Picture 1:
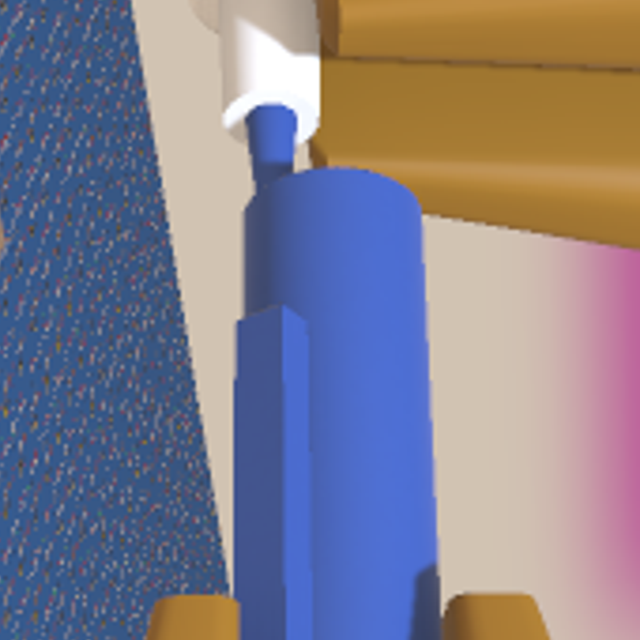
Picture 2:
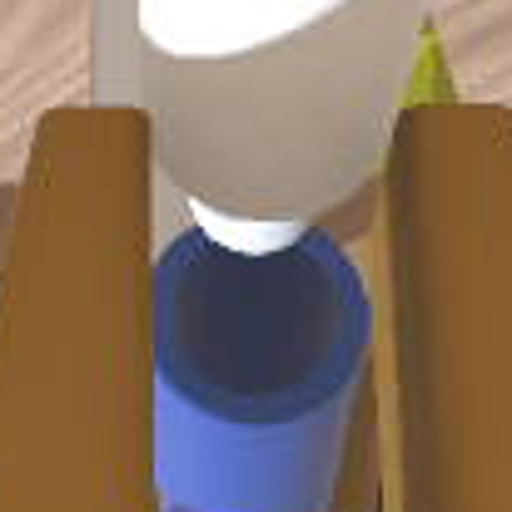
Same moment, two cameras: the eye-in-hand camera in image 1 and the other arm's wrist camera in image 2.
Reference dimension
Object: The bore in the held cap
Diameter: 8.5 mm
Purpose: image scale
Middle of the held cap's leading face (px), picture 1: (332, 216)
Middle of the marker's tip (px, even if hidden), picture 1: (273, 207)
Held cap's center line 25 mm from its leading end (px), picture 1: (340, 583)
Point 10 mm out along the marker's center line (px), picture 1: (275, 342)
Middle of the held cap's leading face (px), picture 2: (254, 313)
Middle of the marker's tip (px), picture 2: (247, 239)
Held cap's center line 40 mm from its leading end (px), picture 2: (243, 490)
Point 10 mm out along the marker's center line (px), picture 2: (239, 301)
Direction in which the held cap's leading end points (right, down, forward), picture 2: [-0.05, -0.42, -0.91]
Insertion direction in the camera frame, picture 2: [-0.02, -0.43, -0.90]
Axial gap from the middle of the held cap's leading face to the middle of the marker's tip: 0.6 mm
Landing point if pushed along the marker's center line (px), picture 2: (255, 310)
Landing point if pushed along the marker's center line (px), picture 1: (331, 209)
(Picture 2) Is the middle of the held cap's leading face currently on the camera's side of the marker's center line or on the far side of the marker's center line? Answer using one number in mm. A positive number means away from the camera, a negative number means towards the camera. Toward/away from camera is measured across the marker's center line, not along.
-3.7
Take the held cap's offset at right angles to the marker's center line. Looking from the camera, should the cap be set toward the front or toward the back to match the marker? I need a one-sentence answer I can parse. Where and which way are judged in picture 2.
It should be set toward the back.
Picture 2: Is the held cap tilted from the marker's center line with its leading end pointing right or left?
Left
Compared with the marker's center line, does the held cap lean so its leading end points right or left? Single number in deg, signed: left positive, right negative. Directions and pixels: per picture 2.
1.6
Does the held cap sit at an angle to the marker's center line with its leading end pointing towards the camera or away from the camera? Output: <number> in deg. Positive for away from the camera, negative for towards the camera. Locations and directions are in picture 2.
-0.9
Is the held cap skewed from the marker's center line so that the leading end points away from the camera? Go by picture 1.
No
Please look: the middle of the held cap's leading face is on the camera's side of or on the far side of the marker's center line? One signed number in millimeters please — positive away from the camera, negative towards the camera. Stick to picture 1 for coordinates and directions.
0.4
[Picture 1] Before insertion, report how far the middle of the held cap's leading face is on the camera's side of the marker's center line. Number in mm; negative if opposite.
-0.4
